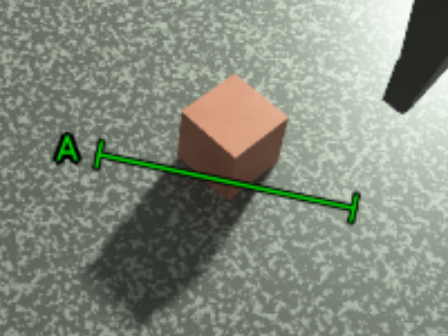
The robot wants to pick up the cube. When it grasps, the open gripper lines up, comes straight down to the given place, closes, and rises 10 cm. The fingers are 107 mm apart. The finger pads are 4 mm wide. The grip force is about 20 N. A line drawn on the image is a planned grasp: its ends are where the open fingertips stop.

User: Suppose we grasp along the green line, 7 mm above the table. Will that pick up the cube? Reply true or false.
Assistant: false
